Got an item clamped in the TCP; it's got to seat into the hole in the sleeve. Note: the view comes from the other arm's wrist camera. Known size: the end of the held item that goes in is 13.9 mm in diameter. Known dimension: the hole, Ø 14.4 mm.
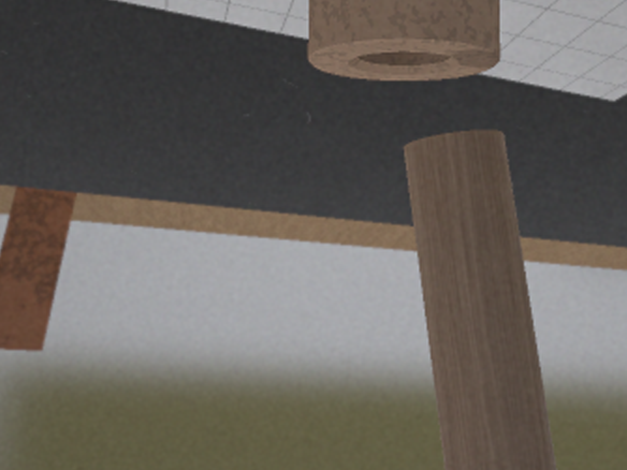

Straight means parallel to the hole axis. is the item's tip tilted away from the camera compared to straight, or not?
yes
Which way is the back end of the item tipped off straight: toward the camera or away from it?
The back end is tipped toward the camera.
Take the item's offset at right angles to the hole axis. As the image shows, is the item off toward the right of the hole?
Yes
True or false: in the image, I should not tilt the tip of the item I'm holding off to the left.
True
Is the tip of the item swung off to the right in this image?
No.
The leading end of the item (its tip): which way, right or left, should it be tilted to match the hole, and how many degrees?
Right, 7°
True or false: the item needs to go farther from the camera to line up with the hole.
True
